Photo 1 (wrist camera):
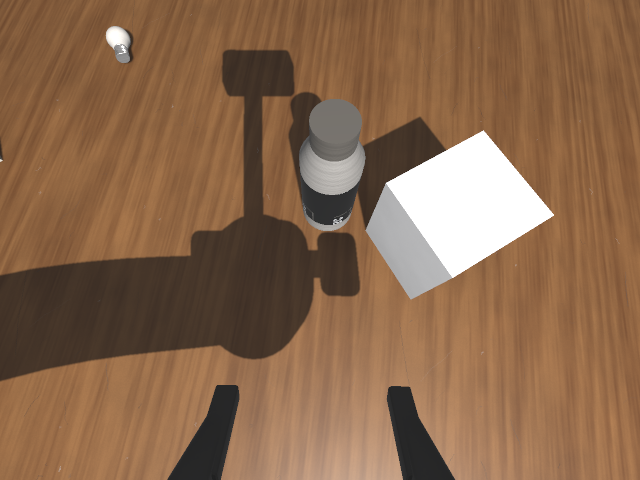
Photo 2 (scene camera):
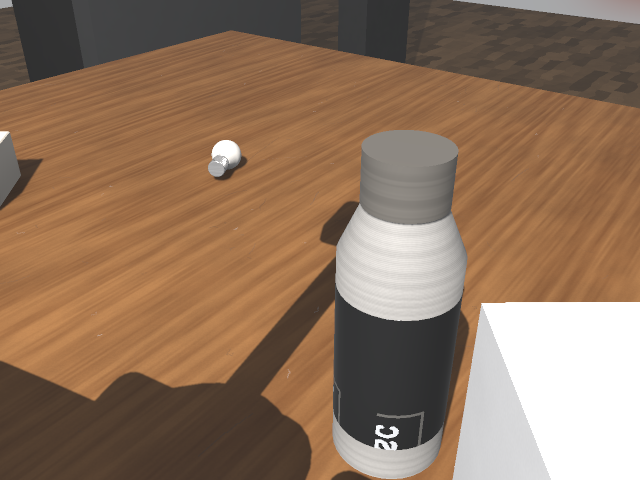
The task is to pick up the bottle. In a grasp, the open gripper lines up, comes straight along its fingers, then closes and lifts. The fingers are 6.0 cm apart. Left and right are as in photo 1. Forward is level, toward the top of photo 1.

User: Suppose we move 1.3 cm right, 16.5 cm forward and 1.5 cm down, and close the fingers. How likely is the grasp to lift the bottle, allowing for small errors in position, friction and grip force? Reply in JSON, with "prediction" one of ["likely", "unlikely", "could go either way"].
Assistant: {"prediction": "unlikely"}

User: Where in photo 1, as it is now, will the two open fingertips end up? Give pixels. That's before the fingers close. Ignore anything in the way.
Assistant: (285, 85) and (387, 87)

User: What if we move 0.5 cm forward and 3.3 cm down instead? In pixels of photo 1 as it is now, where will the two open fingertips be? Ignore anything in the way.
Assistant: (253, 372) and (373, 373)

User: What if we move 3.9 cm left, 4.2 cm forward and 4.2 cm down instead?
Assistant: (189, 301) and (297, 302)

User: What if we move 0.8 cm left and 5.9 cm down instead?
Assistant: (247, 379) and (353, 380)

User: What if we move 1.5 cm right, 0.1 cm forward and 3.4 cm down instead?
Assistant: (283, 381) and (403, 382)

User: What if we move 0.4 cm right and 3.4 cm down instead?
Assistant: (260, 383) and (380, 384)

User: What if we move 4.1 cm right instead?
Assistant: (341, 391) and (488, 392)

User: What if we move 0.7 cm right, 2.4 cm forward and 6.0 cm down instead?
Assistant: (275, 335) and (376, 336)
